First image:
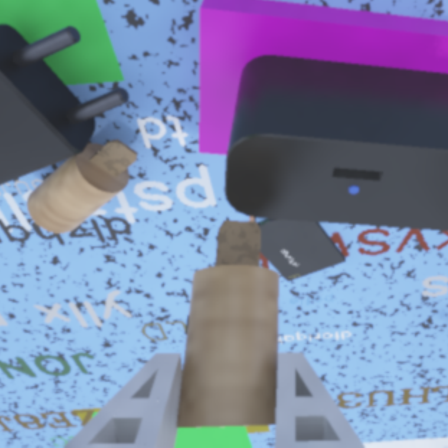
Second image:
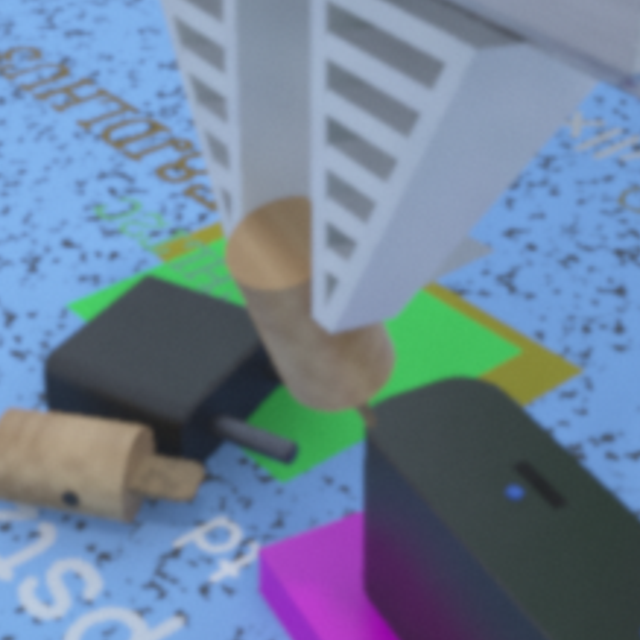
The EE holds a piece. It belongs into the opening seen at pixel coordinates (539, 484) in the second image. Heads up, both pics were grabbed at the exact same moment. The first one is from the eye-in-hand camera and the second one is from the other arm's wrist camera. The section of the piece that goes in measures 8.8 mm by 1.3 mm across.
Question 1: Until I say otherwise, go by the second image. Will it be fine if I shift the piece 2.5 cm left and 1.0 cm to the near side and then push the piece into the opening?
Not yet. That move goes the wrong way. Swing the piece's rear end 16° right and 15° to the far side, pivoting on its tip. Roll it 3° counterclockwise, as seen from its rear end. Shift the piece 2.5 cm right and 1.0 cm to the near side. Then guide it straight in.
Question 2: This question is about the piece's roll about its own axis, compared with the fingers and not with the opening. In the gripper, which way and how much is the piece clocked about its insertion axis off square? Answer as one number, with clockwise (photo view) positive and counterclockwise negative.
8°
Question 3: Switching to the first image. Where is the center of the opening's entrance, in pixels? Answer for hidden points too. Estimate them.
[357, 174]
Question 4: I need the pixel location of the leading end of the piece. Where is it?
[240, 221]
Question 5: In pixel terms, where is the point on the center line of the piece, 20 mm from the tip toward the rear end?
[233, 324]
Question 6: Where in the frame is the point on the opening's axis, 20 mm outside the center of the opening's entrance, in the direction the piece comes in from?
[370, 257]
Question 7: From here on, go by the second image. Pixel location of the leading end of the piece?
[361, 412]
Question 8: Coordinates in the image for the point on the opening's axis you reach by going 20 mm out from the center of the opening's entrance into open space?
[550, 363]
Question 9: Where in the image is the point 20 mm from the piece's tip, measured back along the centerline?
[320, 321]
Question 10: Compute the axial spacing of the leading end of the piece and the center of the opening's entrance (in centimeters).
0.2
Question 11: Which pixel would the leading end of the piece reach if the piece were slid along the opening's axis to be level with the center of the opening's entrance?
[361, 421]
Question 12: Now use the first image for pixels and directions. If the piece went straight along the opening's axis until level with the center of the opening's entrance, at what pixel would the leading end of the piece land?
[240, 215]
